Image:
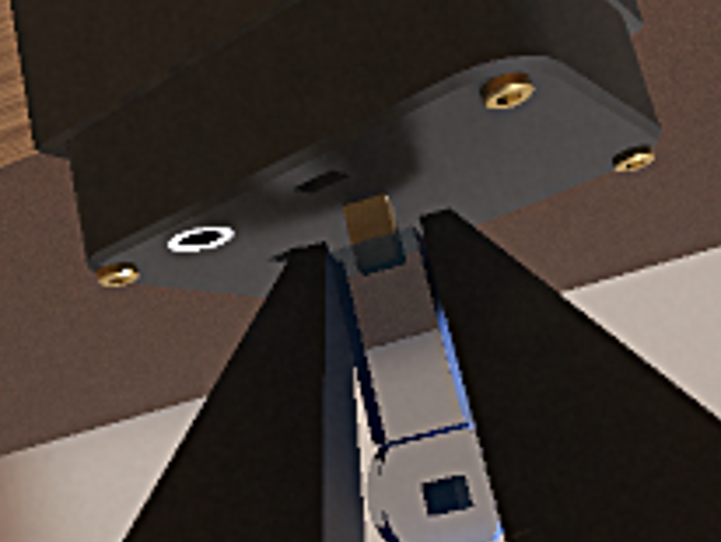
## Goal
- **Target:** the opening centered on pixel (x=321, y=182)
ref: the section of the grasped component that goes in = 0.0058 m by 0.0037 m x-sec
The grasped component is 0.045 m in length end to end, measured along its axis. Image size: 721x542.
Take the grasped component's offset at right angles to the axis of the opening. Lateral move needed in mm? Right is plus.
-5.0 mm
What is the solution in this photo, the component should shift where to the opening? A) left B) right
A
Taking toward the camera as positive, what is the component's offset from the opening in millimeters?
-8.8 mm
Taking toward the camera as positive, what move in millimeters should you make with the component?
8.8 mm
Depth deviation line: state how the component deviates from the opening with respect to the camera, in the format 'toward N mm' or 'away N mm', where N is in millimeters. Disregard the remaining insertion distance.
away 8.8 mm
